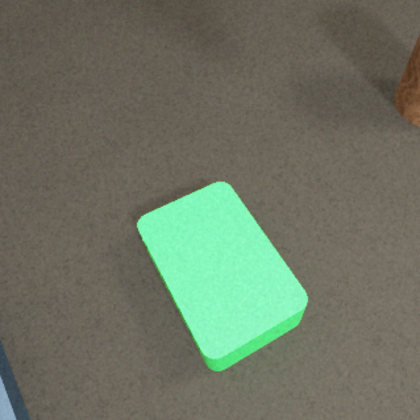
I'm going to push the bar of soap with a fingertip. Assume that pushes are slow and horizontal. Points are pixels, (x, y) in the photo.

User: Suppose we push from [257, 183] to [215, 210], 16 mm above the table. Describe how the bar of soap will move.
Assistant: It slides, and turns counterclockwise by about 20° (seen from above).
